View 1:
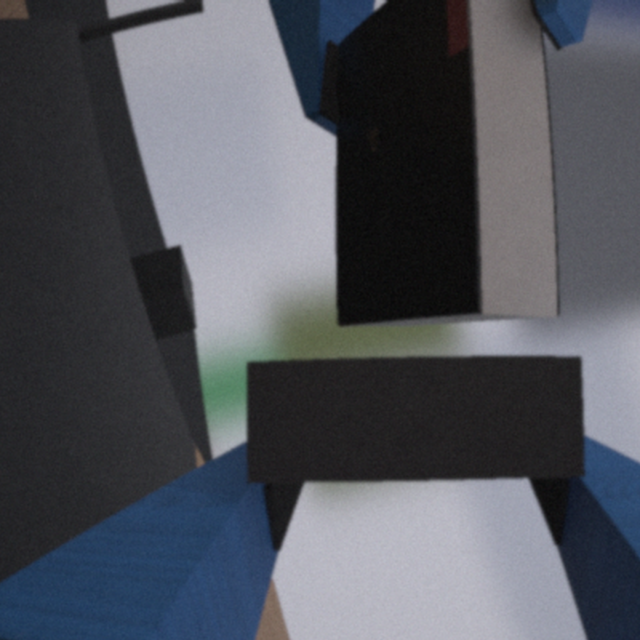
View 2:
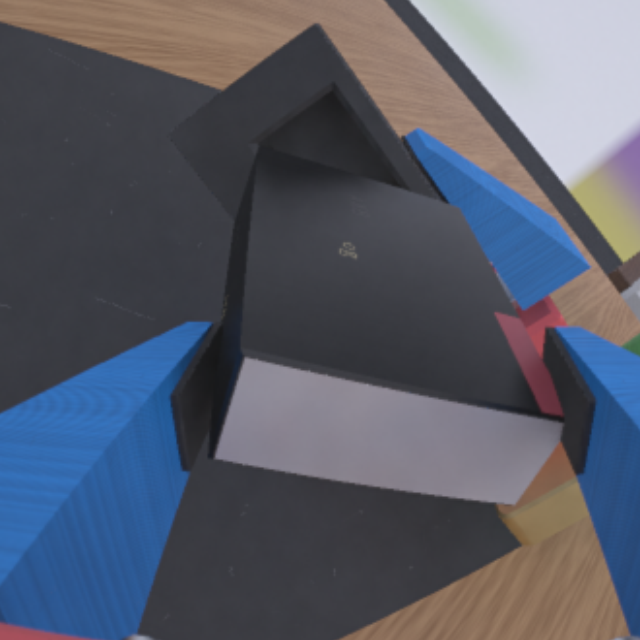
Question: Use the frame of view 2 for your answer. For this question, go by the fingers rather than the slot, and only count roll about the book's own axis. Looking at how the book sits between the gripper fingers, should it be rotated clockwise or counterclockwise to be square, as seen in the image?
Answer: Counterclockwise

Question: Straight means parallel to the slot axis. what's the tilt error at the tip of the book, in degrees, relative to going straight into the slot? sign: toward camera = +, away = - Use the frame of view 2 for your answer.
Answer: +8°

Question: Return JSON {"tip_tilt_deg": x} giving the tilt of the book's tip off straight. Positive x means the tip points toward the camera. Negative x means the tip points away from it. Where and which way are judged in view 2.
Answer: {"tip_tilt_deg": 8}

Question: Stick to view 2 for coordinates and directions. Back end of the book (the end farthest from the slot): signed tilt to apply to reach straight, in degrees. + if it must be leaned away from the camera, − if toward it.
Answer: -8°

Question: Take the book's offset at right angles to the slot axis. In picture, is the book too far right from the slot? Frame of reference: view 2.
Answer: No

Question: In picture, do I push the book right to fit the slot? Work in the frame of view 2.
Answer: Yes

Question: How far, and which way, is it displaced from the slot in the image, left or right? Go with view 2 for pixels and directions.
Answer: 1.9 mm left

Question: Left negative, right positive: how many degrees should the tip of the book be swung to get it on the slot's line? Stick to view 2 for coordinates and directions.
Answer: 6°

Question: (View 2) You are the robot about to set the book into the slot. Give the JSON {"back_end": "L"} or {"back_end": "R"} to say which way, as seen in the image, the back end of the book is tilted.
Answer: {"back_end": "R"}

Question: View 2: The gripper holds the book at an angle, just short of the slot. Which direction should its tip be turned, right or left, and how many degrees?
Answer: Right, 6 degrees

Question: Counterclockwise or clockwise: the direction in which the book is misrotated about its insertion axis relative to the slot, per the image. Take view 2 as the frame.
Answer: counterclockwise
